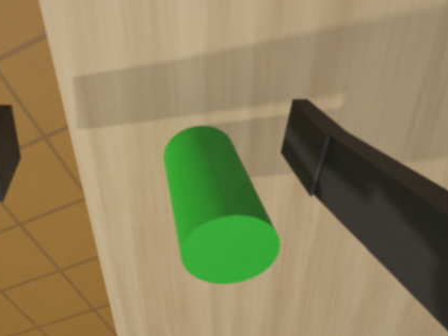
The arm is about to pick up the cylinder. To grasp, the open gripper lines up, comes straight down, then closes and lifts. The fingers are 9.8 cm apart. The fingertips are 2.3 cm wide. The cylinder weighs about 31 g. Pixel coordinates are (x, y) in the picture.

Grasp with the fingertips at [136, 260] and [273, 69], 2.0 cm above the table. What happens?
It's held firmly, and lifts cleanly.
